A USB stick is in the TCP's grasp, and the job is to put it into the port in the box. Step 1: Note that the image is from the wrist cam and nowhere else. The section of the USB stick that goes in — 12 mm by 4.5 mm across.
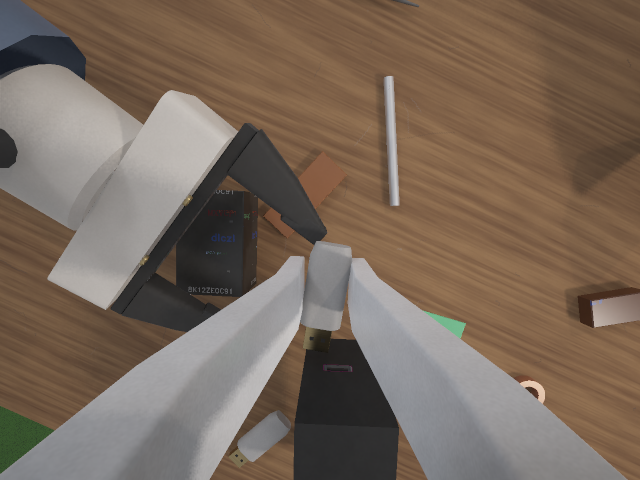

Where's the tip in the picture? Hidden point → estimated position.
(315, 348)
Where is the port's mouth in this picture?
(337, 368)
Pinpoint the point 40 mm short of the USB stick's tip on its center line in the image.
(329, 265)
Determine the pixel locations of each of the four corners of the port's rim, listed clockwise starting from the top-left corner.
(324, 364), (351, 365), (351, 371), (323, 370)
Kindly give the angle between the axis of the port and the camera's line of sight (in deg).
61°
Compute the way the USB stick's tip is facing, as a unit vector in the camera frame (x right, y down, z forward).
[-0.16, 0.98, 0.15]
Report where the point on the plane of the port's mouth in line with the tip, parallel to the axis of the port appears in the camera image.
(315, 364)
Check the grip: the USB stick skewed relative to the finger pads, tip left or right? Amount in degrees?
Left, 8°
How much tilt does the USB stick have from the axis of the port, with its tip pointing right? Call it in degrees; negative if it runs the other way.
-8
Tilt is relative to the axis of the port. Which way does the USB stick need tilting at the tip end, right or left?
Right
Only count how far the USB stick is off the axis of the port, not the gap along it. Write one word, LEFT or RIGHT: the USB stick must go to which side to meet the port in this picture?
RIGHT
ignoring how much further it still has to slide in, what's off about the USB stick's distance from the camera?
it's too far
